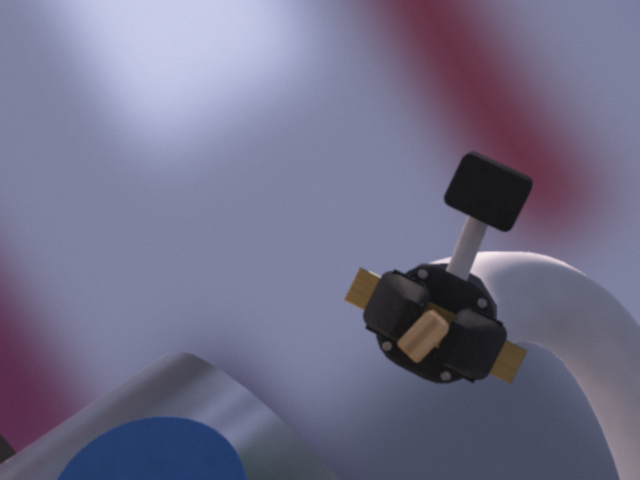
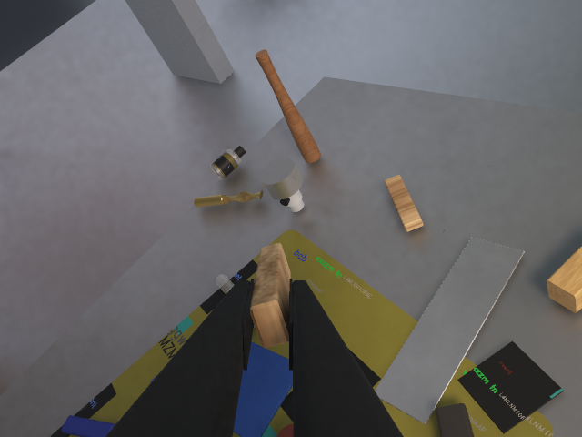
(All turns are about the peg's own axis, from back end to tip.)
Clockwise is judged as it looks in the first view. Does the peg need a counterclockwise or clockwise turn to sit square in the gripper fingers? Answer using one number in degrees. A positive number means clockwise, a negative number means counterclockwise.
-17

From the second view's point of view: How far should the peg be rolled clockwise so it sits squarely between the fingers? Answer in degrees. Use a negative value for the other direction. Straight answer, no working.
17

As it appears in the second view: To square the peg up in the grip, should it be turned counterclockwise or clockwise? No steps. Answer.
clockwise

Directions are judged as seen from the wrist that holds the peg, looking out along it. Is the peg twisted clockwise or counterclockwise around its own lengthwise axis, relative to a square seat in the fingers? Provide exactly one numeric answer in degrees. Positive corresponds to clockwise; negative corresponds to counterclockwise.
-17
